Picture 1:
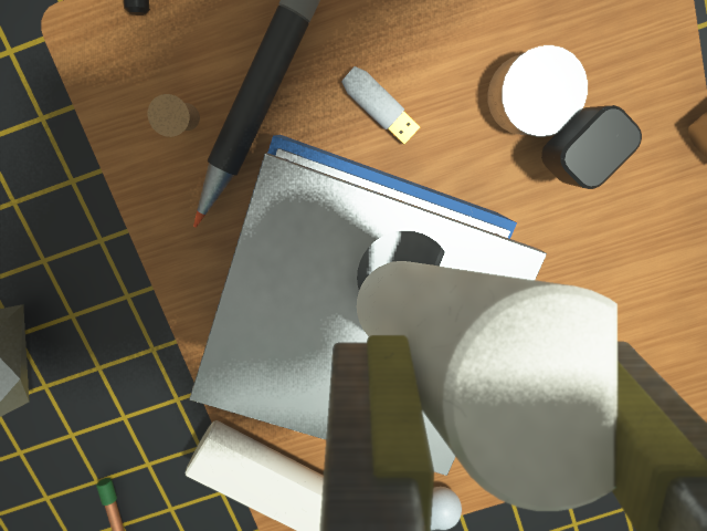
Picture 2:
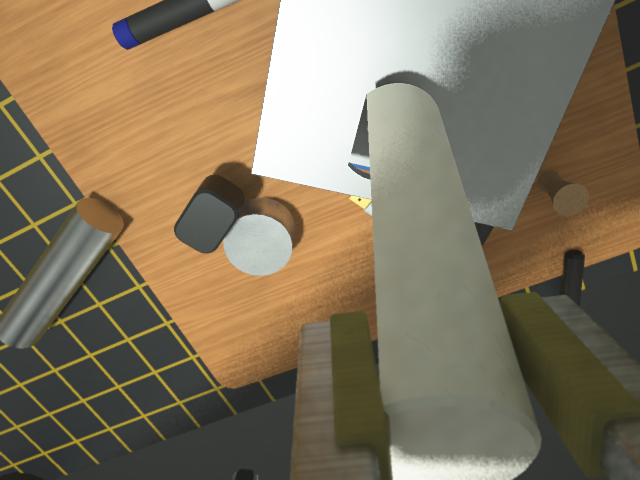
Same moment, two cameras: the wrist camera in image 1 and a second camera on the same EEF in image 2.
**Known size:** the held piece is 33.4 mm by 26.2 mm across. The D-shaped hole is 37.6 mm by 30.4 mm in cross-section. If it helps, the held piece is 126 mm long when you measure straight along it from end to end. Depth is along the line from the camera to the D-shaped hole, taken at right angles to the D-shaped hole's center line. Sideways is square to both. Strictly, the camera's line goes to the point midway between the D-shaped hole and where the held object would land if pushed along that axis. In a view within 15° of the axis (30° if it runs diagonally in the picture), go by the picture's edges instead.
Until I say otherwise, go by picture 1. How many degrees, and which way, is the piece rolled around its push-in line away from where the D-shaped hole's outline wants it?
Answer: 20° counterclockwise.
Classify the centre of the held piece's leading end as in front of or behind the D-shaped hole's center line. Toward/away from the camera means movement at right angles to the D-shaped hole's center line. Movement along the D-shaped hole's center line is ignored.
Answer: Behind
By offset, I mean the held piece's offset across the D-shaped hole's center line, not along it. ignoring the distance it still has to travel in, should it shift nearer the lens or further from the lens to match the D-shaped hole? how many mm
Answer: nearer the lens, 6 mm
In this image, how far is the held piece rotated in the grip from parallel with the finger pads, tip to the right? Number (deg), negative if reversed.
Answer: -5
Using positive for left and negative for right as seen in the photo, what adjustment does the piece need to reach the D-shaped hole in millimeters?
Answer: -6 mm
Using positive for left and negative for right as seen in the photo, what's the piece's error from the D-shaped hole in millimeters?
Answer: +6 mm
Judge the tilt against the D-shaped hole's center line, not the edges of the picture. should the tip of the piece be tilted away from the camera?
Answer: no
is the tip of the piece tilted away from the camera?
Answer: yes
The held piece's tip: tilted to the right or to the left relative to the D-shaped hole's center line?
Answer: Left
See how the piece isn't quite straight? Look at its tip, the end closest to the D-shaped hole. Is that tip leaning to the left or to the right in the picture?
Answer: Left
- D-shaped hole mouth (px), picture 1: (404, 277)
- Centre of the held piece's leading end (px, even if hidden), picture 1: (400, 305)
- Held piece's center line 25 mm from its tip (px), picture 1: (413, 313)
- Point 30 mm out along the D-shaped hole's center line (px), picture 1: (415, 301)
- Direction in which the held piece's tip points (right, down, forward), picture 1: [-0.09, -0.04, 0.99]
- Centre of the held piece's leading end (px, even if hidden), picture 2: (394, 125)
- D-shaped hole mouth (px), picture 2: (384, 137)
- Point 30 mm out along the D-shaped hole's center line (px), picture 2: (393, 159)
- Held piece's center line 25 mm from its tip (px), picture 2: (399, 159)
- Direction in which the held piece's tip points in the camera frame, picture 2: [0.05, -0.63, 0.77]
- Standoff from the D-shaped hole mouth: 12 mm
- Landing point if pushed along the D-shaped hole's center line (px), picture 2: (391, 118)
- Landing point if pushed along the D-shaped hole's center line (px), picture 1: (396, 295)
